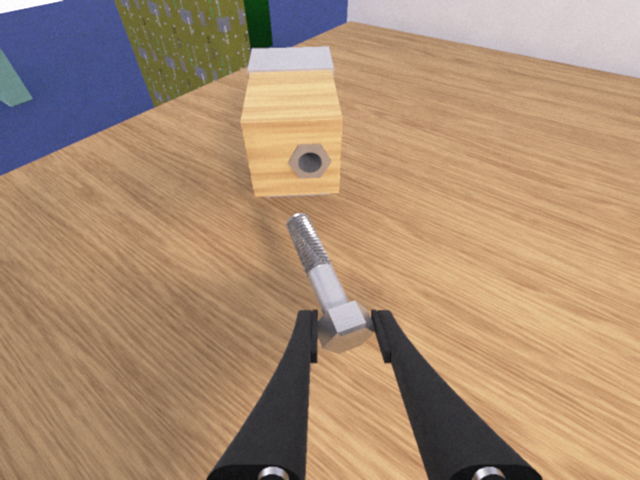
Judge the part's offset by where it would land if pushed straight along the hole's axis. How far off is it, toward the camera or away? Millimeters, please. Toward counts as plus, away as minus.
-3.1 mm

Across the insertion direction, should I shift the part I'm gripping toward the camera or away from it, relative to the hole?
I should shift it toward the camera.

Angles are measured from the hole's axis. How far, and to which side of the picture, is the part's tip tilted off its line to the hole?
16.8° to the left

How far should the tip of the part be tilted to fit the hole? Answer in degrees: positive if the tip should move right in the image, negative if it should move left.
+16.8°

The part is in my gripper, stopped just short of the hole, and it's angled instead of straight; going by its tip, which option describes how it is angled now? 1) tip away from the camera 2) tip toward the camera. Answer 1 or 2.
2

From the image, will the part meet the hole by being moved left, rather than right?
No
